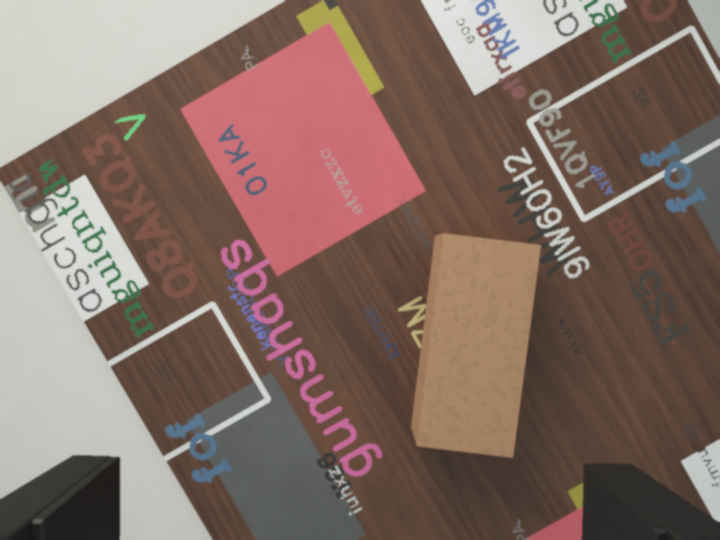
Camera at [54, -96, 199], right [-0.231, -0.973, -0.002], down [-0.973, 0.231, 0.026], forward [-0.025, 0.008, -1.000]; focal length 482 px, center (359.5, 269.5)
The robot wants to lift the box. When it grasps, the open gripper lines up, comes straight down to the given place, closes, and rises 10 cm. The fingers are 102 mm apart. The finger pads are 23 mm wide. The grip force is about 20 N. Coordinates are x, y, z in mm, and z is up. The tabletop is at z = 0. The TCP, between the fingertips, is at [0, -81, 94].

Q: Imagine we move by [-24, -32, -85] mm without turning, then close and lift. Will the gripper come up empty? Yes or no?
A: No
